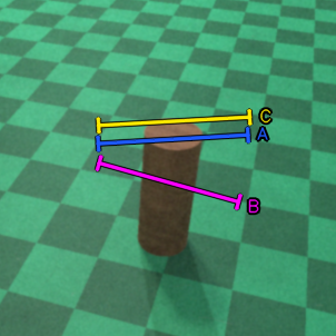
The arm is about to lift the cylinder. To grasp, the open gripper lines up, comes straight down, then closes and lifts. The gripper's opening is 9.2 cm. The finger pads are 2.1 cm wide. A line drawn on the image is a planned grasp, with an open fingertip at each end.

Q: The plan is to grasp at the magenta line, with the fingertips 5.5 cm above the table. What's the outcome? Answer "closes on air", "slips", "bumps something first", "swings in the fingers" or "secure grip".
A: secure grip
